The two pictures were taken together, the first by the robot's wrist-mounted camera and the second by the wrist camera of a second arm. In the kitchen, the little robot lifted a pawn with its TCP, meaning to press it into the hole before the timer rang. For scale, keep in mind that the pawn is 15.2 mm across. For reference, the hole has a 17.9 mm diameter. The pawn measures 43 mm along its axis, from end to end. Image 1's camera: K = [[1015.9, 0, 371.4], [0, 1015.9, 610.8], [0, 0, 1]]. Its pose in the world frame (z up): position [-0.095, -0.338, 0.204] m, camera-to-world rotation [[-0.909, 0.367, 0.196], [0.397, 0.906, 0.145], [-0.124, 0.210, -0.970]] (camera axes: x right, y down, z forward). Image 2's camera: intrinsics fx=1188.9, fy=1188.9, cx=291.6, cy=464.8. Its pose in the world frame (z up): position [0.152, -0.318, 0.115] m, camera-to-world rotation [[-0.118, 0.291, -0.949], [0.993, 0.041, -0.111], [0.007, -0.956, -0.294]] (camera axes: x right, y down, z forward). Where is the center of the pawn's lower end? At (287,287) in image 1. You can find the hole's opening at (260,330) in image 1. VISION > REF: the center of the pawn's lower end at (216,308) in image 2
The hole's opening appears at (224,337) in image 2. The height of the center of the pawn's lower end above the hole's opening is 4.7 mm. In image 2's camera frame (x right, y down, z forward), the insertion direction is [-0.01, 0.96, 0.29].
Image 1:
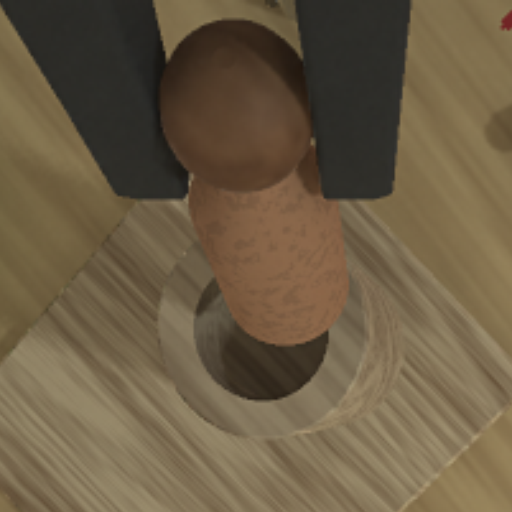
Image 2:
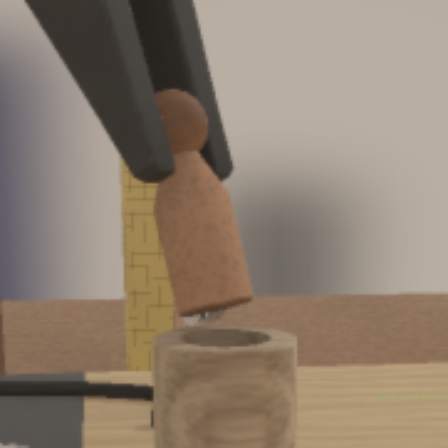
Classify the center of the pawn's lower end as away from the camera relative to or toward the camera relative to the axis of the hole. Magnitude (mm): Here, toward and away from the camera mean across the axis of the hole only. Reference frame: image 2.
Away, 6.4 mm
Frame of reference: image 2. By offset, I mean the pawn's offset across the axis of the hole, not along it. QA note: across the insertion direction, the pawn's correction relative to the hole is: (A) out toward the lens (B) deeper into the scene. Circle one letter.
A
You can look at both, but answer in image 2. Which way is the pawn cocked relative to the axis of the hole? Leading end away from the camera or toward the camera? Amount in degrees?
Toward, 15°
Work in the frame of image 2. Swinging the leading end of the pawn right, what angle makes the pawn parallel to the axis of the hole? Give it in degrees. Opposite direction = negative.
-13
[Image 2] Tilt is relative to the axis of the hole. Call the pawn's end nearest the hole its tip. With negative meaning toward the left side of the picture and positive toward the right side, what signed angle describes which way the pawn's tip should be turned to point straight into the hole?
-13°
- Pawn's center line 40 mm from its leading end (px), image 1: (230,80)
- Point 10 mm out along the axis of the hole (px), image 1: (241,325)
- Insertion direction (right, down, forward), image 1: [0.12, -0.21, 0.97]
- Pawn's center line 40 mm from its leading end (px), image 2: (168,106)
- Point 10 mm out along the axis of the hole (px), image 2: (224,285)
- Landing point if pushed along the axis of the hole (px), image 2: (216,331)
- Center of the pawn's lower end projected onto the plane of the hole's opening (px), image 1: (294,291)
